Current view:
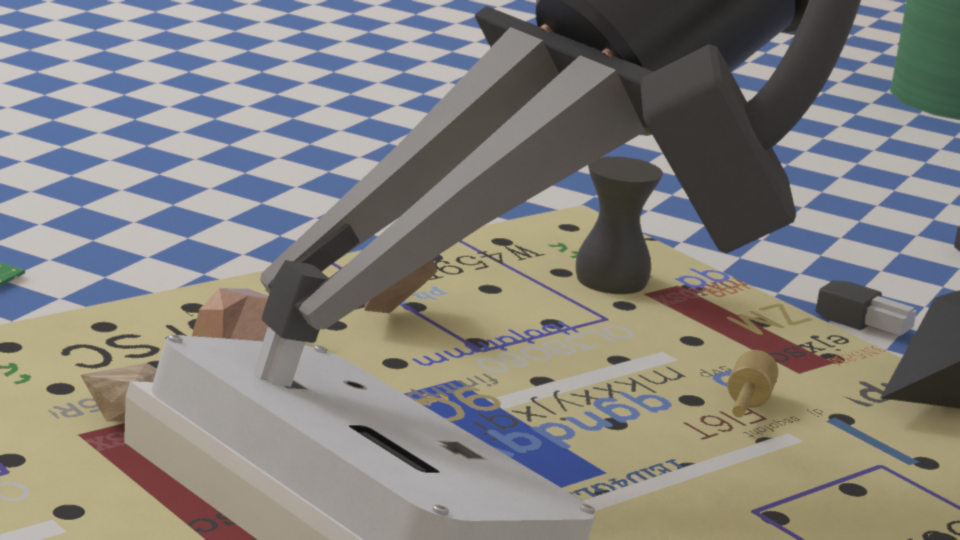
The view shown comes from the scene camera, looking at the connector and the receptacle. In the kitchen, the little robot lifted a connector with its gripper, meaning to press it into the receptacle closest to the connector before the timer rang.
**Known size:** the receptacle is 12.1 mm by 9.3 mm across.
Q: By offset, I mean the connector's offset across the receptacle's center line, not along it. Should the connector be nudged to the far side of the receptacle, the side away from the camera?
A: Yes

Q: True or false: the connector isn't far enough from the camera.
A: True

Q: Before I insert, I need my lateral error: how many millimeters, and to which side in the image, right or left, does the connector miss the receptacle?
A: 4.2 mm, left

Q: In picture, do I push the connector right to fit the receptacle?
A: Yes

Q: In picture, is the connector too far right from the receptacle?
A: No
